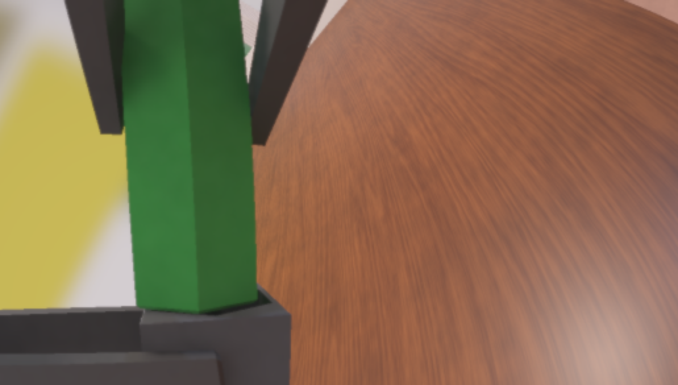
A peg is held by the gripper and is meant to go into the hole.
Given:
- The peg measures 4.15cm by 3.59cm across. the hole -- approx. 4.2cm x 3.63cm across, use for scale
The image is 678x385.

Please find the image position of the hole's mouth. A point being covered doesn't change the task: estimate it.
x=209, y=299
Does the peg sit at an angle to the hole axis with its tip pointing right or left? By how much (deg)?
left, 1.0°
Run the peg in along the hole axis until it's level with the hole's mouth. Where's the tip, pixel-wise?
x=195, y=300
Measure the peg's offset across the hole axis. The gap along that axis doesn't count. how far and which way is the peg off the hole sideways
4.6 mm left
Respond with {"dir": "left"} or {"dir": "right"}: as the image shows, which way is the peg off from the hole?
{"dir": "left"}
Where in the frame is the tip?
x=195, y=298
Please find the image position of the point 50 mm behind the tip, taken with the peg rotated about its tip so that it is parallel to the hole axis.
x=184, y=140
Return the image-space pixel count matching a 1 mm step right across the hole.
3.1
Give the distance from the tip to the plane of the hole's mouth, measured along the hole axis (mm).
0.5 mm
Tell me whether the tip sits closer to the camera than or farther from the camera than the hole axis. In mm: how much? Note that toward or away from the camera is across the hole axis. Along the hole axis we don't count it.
closer, 0.4 mm
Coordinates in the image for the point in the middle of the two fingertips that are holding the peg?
x=183, y=125
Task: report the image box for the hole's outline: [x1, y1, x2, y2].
[151, 287, 270, 315]
